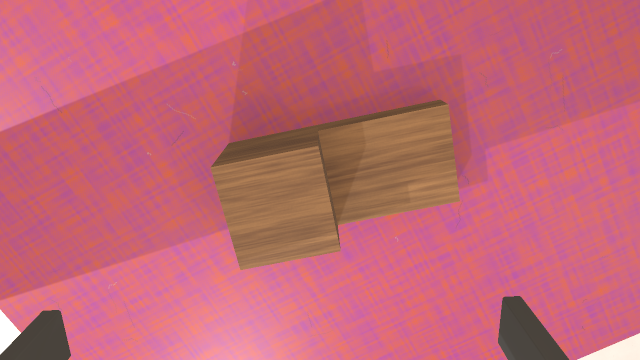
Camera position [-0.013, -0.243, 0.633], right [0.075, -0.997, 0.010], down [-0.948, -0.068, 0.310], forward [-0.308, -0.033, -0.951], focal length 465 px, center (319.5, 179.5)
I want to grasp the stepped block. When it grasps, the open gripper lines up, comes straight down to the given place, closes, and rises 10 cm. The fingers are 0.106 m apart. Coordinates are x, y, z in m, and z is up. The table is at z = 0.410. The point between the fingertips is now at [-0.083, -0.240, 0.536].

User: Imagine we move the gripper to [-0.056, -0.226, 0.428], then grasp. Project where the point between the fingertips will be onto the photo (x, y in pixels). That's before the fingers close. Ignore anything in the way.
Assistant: [270, 127]

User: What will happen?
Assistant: It slips out as the fingers close.
